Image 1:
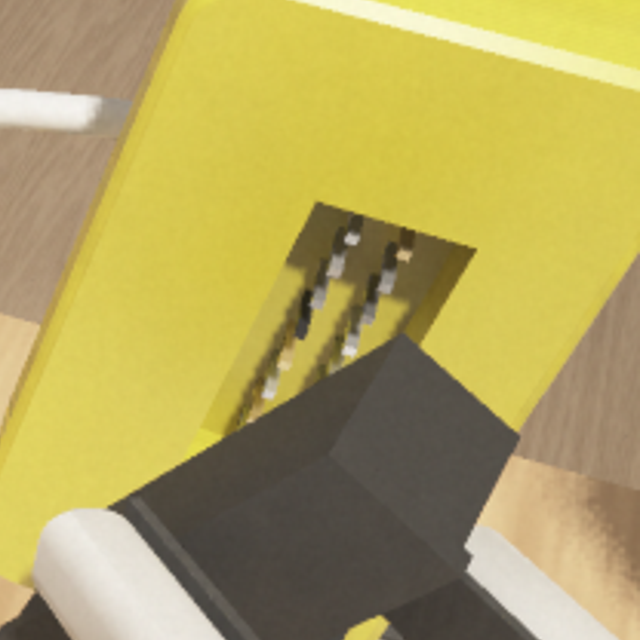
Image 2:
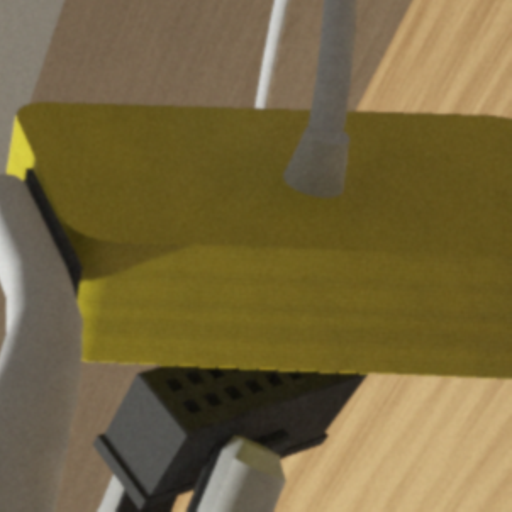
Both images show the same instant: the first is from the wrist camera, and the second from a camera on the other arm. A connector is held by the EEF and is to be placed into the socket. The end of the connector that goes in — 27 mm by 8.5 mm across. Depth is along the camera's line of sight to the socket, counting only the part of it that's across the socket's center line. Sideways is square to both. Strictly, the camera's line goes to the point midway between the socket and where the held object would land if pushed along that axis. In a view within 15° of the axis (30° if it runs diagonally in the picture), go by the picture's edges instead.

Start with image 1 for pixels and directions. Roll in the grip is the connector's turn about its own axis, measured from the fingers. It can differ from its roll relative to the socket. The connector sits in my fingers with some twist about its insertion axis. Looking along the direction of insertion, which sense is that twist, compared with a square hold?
Clockwise
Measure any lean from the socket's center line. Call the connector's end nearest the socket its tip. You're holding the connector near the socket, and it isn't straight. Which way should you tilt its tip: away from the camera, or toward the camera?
toward
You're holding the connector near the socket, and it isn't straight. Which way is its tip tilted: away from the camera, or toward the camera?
away
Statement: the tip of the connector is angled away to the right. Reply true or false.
true
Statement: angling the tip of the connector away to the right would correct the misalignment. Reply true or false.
false
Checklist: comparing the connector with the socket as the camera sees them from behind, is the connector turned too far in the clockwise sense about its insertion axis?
Yes
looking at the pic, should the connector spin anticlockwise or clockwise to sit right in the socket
anticlockwise
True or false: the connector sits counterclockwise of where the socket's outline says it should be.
False.
